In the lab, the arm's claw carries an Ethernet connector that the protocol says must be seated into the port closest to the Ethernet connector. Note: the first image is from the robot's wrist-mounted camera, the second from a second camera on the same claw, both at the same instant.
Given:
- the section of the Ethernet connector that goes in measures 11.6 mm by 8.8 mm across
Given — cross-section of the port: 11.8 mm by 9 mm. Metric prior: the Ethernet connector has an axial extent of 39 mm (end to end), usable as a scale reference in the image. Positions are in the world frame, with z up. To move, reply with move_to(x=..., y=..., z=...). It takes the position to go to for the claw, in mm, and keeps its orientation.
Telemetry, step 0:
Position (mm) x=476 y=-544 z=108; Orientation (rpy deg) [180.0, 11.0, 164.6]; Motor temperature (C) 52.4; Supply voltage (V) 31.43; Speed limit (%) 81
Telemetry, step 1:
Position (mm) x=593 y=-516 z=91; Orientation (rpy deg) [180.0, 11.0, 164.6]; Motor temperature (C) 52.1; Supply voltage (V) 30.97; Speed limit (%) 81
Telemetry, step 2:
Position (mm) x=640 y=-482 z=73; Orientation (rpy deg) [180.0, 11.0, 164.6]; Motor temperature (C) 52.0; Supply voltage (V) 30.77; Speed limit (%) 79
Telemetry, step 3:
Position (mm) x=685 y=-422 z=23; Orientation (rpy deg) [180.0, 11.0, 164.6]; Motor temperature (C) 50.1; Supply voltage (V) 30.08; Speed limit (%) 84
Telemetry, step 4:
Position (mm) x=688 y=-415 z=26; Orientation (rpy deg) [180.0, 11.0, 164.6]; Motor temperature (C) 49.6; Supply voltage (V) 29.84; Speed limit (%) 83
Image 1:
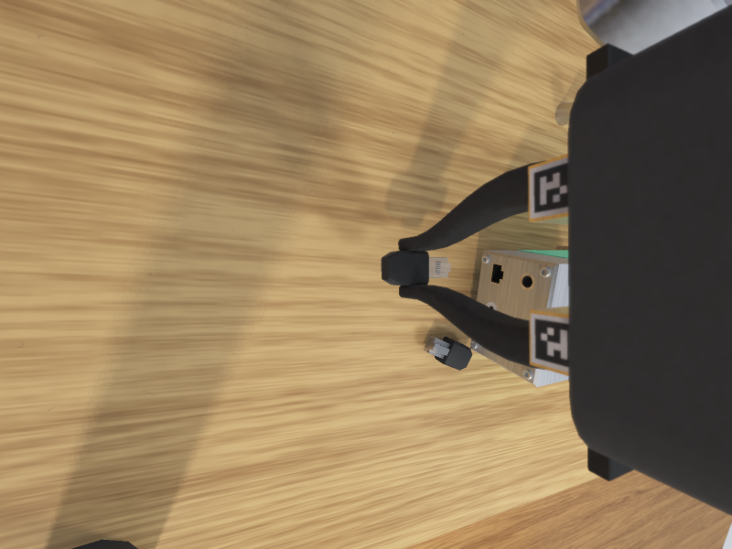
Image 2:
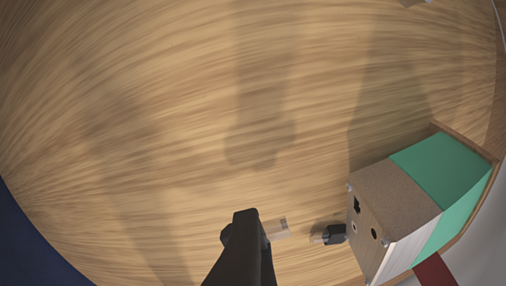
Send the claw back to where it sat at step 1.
move_to(x=593, y=-516, z=91)
